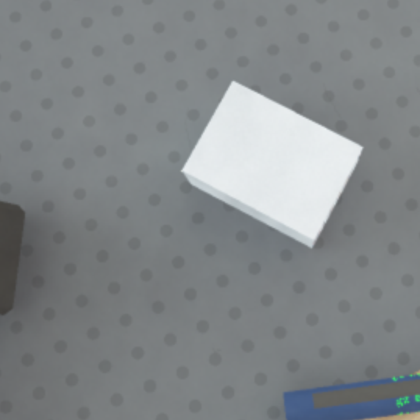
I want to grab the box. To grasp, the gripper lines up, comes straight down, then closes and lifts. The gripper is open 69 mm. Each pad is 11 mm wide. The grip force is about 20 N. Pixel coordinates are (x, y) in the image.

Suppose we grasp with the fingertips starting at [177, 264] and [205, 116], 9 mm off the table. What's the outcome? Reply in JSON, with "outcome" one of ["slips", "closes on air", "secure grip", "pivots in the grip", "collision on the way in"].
{"outcome": "slips"}
